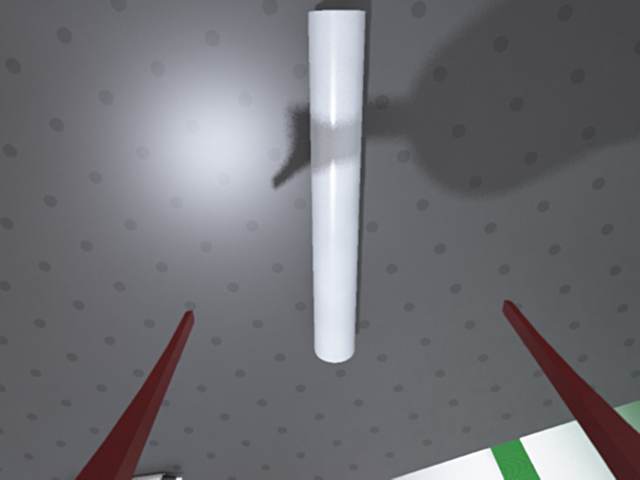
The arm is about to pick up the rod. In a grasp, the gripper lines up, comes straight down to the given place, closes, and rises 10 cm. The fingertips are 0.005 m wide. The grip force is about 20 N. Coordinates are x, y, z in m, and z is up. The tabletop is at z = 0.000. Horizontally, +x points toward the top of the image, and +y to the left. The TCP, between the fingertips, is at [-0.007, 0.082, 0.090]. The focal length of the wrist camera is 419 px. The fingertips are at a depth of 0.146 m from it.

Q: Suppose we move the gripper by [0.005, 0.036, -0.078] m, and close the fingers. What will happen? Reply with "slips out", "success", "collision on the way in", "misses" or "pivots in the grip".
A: success
